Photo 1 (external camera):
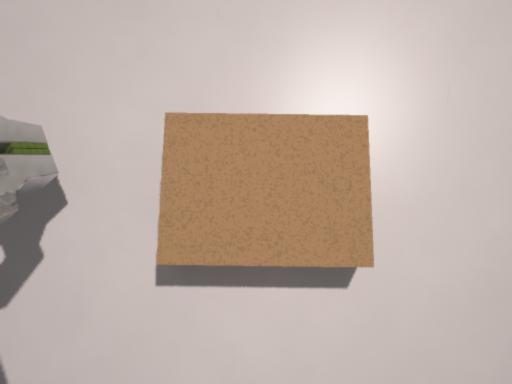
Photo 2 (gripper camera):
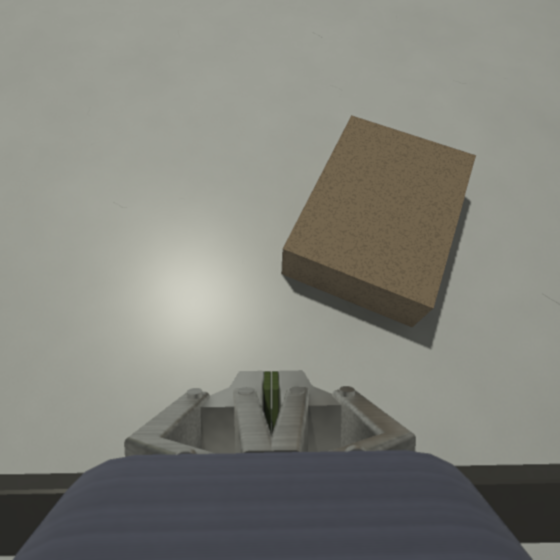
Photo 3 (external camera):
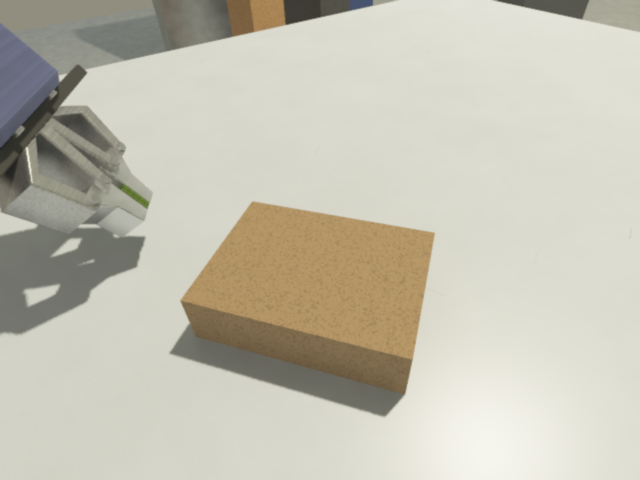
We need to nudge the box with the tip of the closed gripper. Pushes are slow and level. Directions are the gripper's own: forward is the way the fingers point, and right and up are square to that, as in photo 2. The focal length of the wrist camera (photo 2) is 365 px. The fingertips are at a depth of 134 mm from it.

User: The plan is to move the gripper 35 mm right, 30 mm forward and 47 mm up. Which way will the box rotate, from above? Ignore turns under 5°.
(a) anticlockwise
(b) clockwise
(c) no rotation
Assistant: c

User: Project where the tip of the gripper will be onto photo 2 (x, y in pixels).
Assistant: (350, 259)

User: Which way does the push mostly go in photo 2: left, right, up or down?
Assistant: up

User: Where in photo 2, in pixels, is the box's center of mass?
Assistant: (379, 214)

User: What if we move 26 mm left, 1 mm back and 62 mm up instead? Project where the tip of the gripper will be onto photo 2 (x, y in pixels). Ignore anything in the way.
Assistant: (194, 220)

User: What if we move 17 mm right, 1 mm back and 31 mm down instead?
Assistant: (318, 472)

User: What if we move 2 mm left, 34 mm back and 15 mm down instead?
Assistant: (264, 495)
